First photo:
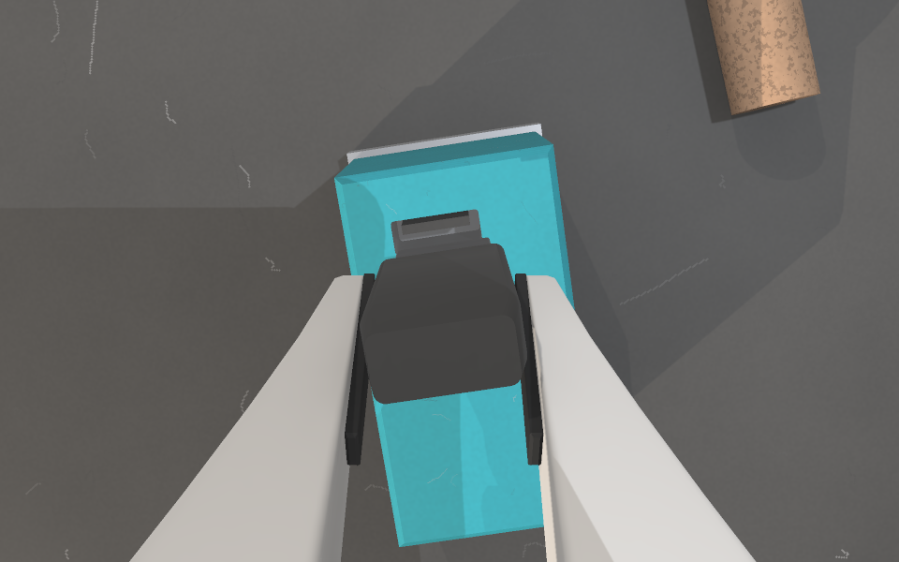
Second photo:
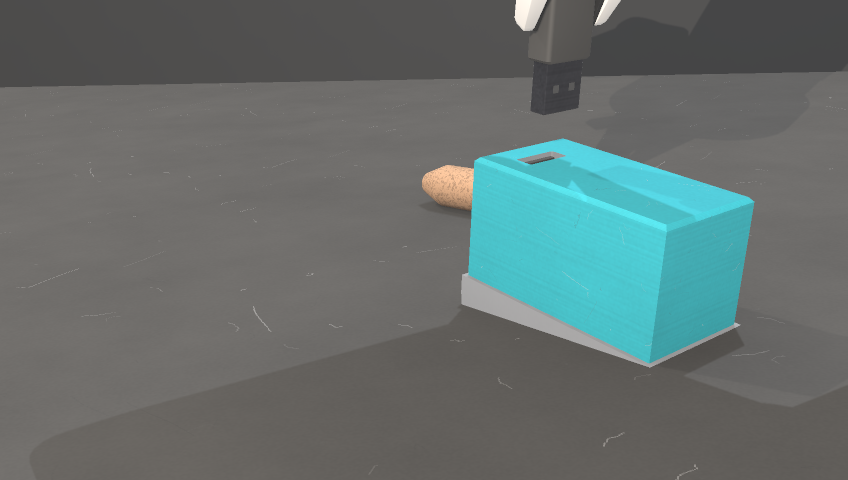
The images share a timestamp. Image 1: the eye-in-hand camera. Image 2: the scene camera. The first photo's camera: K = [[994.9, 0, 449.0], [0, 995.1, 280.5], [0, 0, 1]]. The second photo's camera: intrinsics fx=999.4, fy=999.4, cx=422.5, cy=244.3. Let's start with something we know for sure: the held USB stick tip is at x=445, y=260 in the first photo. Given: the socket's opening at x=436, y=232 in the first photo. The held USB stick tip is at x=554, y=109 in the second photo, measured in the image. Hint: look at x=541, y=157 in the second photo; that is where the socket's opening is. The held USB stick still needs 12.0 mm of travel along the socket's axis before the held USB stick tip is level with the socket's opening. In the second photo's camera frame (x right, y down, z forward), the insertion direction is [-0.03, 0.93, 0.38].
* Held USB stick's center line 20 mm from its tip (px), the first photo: x=444, y=295
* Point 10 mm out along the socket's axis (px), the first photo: x=435, y=244
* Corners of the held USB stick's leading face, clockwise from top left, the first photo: x=396, y=250, x=489, y=236, x=494, y=270, x=402, y=284
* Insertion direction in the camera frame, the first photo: [0.00, -0.21, 0.98]
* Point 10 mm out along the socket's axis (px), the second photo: x=544, y=116
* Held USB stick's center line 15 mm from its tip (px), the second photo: x=559, y=45
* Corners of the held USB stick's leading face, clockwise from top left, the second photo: x=529, y=111, x=564, y=104, x=579, y=108, x=543, y=115
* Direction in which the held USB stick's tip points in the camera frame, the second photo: [-0.03, 0.93, 0.38]
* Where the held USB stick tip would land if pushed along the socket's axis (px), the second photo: x=550, y=159
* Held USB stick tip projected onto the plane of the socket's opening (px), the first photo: x=445, y=244

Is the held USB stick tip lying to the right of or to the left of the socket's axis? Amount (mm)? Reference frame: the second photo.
Right, 2 mm

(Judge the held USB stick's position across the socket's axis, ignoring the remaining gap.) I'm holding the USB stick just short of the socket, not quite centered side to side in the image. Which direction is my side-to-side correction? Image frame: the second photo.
Leftward.

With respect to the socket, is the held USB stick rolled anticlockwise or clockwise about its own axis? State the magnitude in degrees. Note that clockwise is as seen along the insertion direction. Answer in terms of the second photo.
0 degrees

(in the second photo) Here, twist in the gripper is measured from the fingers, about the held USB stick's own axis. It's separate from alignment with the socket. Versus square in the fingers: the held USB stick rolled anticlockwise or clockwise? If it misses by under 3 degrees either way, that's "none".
Anticlockwise

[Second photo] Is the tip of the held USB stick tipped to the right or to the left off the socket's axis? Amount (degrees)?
0 degrees

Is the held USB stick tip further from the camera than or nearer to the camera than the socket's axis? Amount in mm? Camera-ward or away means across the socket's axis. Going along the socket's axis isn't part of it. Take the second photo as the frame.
Nearer, 1 mm

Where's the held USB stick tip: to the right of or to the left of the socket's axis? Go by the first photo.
Right

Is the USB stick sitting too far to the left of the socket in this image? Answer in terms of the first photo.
No
